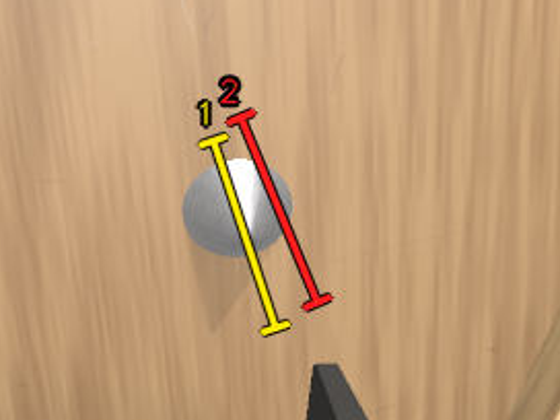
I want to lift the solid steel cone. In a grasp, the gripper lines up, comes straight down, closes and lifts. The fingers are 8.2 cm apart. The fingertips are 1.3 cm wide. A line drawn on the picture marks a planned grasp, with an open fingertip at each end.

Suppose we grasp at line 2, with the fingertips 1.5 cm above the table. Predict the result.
The fingers miss it, and close on air.
